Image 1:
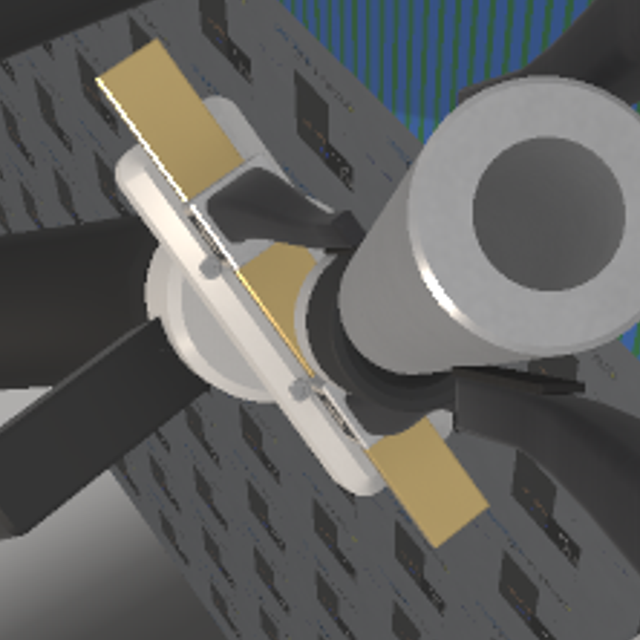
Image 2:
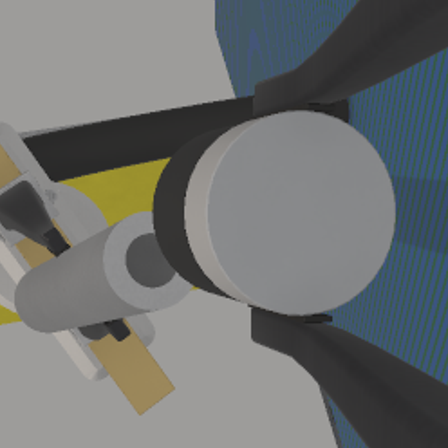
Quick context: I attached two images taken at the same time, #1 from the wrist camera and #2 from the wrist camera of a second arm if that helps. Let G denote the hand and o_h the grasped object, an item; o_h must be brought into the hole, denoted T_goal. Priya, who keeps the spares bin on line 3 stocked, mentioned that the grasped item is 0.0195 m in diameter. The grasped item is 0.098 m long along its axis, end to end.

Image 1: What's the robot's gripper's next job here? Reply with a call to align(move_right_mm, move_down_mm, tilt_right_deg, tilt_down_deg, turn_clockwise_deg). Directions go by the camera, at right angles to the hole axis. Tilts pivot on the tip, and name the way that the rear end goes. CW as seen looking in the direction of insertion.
align(9.8, 4.9, 9, 5, 0)
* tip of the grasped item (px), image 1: (413, 300)
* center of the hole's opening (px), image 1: (415, 325)
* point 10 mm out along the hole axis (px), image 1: (432, 327)
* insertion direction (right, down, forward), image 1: [-0.30, 0.00, 0.95]
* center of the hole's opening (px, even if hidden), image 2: (234, 212)
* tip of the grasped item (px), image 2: (152, 260)
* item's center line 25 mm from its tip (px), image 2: (117, 273)
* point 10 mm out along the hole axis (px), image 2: (216, 211)
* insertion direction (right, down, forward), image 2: [0.34, 0.02, -0.94]
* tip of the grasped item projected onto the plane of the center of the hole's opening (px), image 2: (202, 271)
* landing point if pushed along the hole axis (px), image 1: (354, 294)
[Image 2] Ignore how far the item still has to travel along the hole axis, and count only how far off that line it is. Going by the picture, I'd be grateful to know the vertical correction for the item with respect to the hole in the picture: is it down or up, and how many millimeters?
Up, 10.2 mm
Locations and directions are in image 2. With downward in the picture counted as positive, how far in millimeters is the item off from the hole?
+10.2 mm
